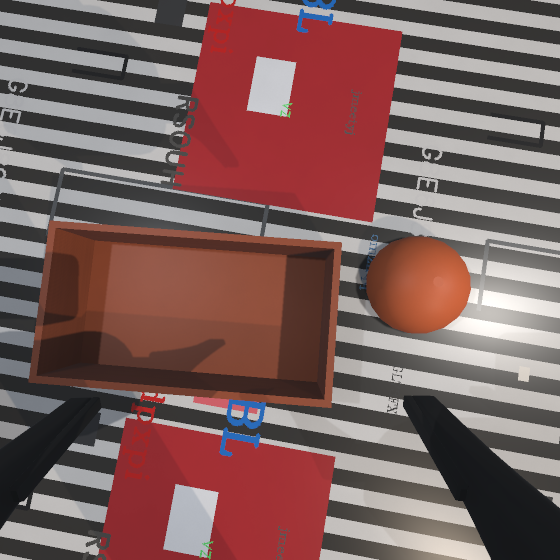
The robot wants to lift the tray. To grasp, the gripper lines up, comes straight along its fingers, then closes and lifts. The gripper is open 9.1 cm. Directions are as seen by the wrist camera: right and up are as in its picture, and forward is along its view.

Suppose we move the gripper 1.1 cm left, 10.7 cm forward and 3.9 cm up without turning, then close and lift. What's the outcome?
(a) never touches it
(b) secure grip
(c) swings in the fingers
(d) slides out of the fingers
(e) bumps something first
e

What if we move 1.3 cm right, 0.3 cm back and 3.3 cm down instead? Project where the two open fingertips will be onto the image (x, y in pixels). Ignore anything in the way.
[138, 517] and [451, 517]

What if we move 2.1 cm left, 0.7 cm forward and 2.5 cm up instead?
[48, 317] and [327, 315]
